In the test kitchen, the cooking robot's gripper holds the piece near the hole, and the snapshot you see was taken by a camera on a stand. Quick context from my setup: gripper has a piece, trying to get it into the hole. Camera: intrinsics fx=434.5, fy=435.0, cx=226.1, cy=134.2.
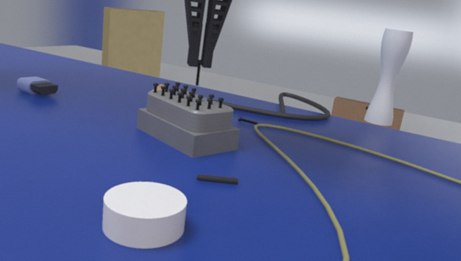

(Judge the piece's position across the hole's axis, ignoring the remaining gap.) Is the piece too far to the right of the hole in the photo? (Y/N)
N

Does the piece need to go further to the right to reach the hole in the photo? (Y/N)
Y
